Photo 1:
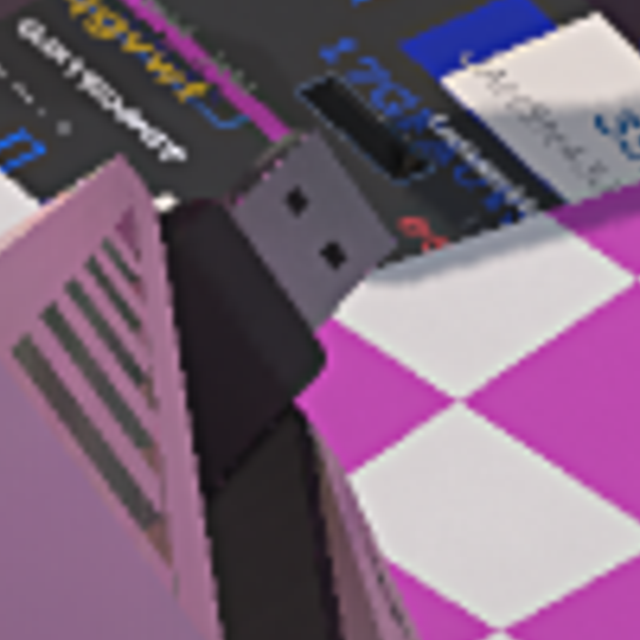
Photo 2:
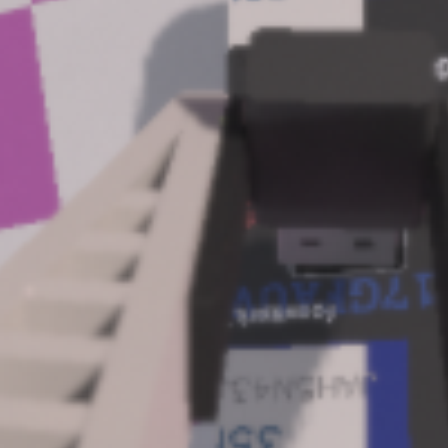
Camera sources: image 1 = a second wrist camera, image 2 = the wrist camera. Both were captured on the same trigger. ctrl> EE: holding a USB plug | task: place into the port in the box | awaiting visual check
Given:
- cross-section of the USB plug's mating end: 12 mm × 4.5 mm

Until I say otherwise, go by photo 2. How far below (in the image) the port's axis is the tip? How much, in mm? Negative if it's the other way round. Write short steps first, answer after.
Tip at (337, 246), port at (348, 251)
Gap along the axis ≈ 7.8 mm
Pushed straight in, it lands at (355, 265)
Its miss has a component of 14.6 px down in the image
Scale that way ≈ 8.64 px/mm
Offset = 14.6 / 8.64 = 1.7 mm
Final answer: 1.7
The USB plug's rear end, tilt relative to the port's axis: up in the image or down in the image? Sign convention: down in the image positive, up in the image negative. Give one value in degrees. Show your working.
Tip at (337, 246)
30 mm back along its center line: (340, 110)
If it were straight, that would be at (250, 155)
The difference has a component of 43.8 px up in the image
At about 10.42 px/mm, that's 43.8 / 10.42 = 4.2 mm
Its rear end leans asin(4.2 / 30) = 8° that way, so its tip points down in the image
Final answer: -8
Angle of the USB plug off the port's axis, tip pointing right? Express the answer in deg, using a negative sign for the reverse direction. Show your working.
Tip at (337, 246)
30 mm back along its center line: (340, 110)
If it were straight, that would be at (250, 155)
The difference has a component of 85.6 px right
At about 10.98 px/mm, that's 85.6 / 10.98 = 7.8 mm
Its rear end leans asin(7.8 / 30) = 15° that way, so its tip points left
Final answer: -15
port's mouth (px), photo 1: (365, 129)
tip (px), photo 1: (340, 188)
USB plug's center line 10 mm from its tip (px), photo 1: (265, 266)
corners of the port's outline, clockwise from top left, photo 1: (296, 91), (334, 74), (433, 167), (395, 182)
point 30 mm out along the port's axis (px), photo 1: (233, 430)
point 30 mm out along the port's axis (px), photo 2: (267, 166)
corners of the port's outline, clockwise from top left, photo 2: (293, 233), (404, 226), (404, 268), (292, 275)
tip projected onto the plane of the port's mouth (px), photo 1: (372, 117)
